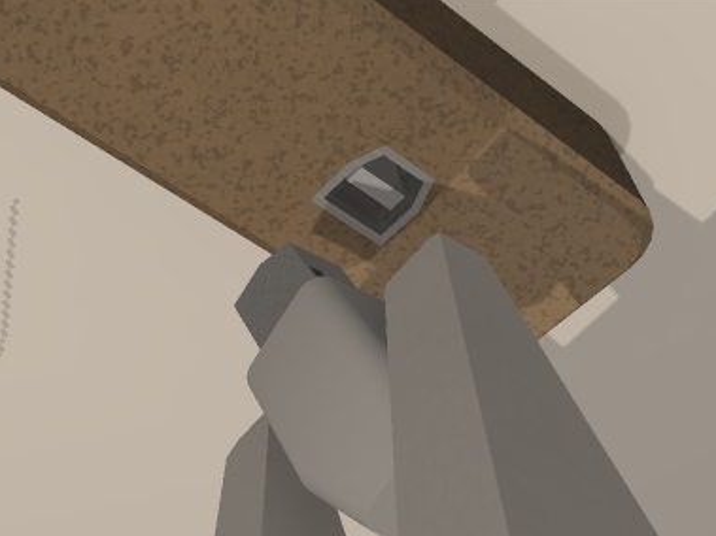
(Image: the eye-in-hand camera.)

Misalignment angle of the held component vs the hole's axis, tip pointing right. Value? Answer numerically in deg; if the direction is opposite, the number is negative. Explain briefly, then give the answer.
Tip at [291, 286]
20 mm back along its center line: [373, 404]
If it were straight, that would be at [319, 451]
The difference has a component of 63.8 px right
At about 13.31 px/mm, that's 63.8 / 13.31 = 4.8 mm
Its tail end leans asin(4.8 / 20) = 14° that way, so its tip points left
Final answer: -14

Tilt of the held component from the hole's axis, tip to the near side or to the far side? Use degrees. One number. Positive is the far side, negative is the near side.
9

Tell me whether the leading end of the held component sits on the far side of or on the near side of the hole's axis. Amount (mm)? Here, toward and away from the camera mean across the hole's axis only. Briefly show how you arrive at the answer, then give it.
Tip at [291, 286], hole at [377, 193]
Gap along the axis ≈ 23.6 mm
Pushed straight in, it lands at [266, 141]
Its miss has a component of 77.1 px to the near side
Scale that way ≈ 7.88 px/mm
Offset = 77.1 / 7.88 = 9.8 mm
Final answer: near side, 9.8 mm

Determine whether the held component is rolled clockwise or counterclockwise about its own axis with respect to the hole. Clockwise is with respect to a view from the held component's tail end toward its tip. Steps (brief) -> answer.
Across its tip, its midline runs from [269, 320] to [313, 252]
Matched to the hole, that would run from [266, 318] to [316, 254]
So it's rolled about 6° counterclockwise
Final answer: counterclockwise

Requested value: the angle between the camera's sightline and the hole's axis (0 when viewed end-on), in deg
37 degrees
